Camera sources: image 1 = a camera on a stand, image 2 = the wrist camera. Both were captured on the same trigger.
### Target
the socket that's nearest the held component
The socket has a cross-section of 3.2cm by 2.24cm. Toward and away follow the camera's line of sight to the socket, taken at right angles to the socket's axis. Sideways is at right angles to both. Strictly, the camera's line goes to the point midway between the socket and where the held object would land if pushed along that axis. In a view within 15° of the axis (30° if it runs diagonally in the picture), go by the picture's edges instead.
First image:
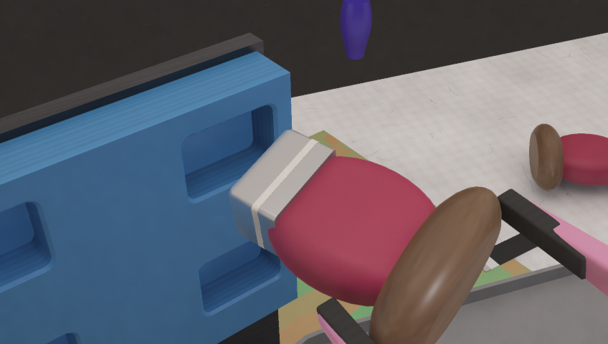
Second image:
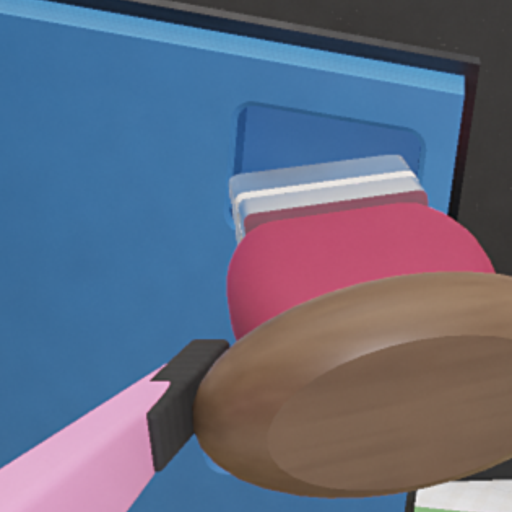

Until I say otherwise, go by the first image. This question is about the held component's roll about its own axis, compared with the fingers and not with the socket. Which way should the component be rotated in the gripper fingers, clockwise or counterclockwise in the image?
Counterclockwise
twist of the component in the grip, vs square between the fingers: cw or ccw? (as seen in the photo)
cw
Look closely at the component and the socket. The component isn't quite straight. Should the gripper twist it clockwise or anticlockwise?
clockwise
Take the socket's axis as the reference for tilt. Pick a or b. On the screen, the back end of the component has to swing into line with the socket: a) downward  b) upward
a
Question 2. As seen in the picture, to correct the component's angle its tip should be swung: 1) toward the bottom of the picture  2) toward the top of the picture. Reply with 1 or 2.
2
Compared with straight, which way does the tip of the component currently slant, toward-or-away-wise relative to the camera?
Toward the camera
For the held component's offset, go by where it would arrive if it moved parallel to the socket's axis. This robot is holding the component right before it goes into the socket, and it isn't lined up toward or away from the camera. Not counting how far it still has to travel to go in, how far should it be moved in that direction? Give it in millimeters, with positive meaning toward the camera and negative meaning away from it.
+2.1 mm
